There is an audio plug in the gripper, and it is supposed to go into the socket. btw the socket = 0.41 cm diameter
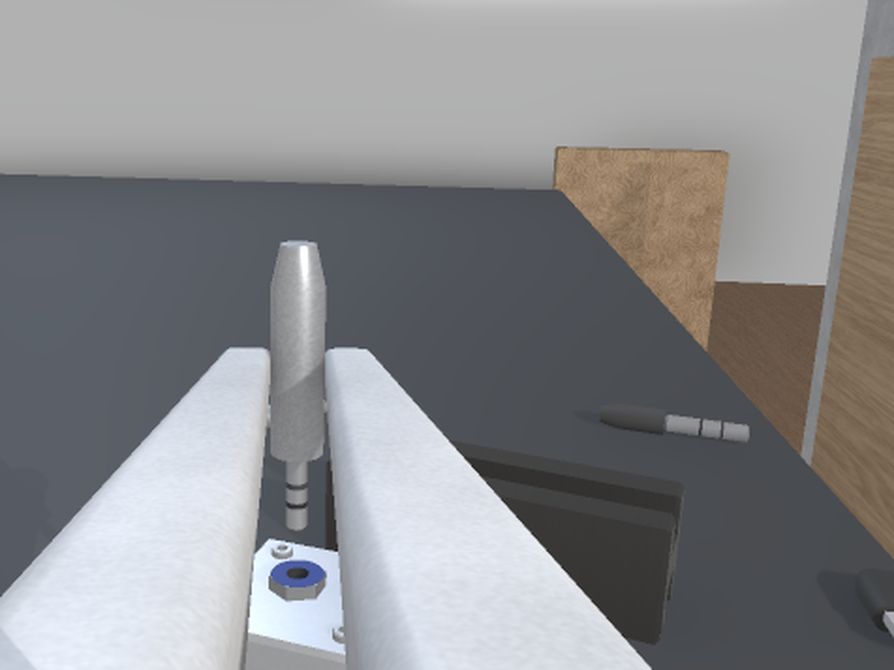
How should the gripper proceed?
It's lined up and straight, so push it straight in.
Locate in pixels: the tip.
[296, 527]
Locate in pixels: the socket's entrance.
[297, 573]
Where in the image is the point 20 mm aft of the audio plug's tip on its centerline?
[297, 418]
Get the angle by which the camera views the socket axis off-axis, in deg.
61
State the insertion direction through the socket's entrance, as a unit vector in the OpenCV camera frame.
[-0.01, 0.97, 0.24]
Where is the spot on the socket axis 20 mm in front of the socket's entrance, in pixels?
[298, 466]
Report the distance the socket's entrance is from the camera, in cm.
16.9 cm
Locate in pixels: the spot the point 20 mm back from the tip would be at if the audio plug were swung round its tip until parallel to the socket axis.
[297, 418]
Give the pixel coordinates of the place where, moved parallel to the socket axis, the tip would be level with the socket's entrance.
[296, 573]
